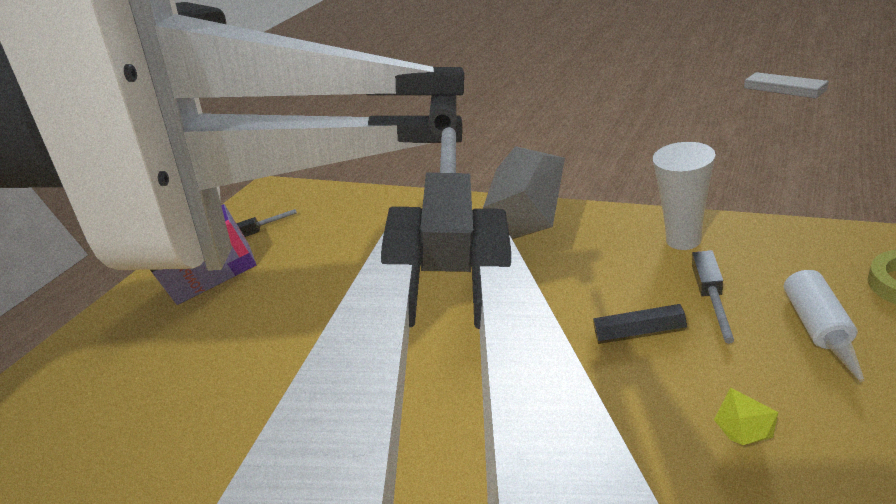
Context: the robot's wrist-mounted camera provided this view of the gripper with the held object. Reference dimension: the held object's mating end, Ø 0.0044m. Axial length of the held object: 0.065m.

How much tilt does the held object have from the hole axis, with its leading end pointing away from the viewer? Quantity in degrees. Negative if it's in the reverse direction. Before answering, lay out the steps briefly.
Leading end at (448,134)
50 mm back along its center line: (447,216)
If it were straight, that would be at (447,216)
The difference has a component of 0.0 px toward the viewer
At about 3.66 px/mm, that's 0.0 / 3.66 = 0.0 mm
Its rear end leans asin(0.0 / 50) = 0° that way
So: 0
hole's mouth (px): (442,122)
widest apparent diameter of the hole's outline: 17 px
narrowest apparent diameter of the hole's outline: 16 px
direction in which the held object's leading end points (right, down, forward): [0.01, -0.57, 0.82]
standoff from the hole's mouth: 9.2 mm
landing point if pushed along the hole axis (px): (449,123)
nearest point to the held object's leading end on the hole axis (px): (442,133)
